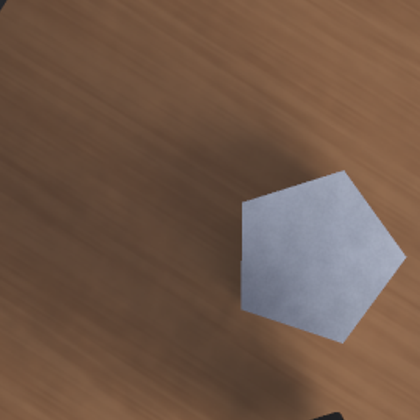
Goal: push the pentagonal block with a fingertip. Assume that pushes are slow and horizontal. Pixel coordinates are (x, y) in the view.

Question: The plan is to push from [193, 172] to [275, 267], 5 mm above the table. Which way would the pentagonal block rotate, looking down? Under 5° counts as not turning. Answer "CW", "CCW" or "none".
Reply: CCW
